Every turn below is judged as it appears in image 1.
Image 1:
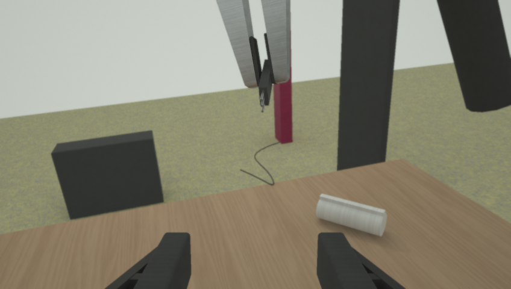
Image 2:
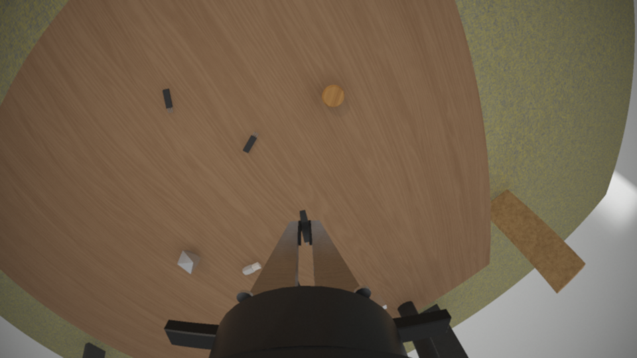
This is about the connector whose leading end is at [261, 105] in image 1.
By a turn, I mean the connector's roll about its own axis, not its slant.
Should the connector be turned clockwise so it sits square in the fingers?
No
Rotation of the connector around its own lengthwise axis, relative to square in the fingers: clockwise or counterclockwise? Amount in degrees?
Clockwise, 11°
